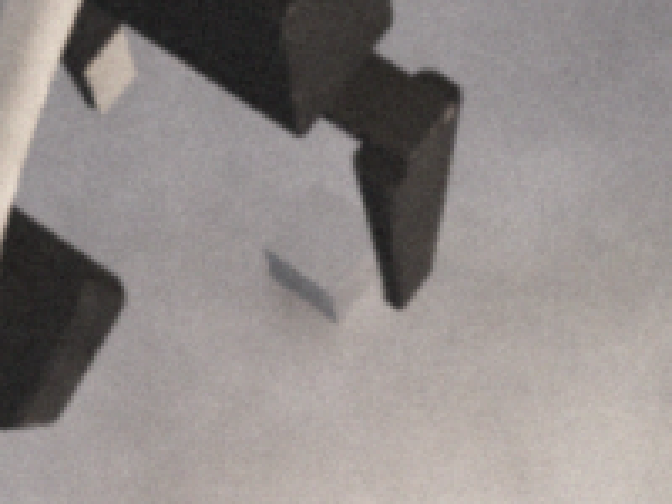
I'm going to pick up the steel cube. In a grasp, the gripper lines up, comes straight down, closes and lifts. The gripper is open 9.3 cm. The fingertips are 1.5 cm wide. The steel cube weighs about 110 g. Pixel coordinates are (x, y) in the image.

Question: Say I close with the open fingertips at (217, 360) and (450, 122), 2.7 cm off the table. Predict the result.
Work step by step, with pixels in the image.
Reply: Way in: clear.
Between the pads: nothing. They close 0.3 cm short of it.
Answer: The fingers miss it, and close on air.
